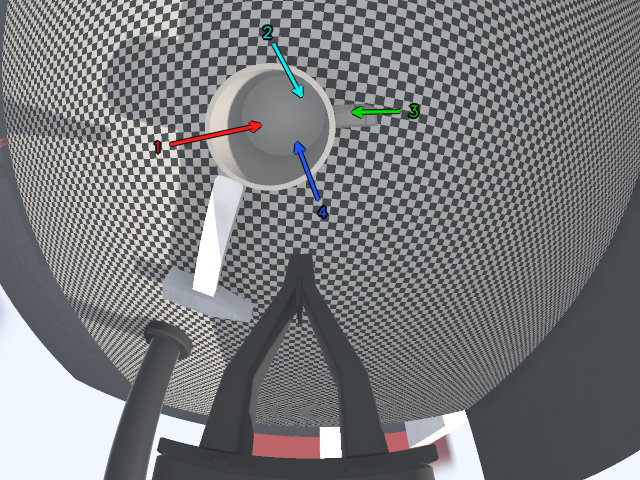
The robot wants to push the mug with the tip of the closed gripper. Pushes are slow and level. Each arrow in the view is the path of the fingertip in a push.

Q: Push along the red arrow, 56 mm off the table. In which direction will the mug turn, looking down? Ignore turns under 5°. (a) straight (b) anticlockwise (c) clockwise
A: a
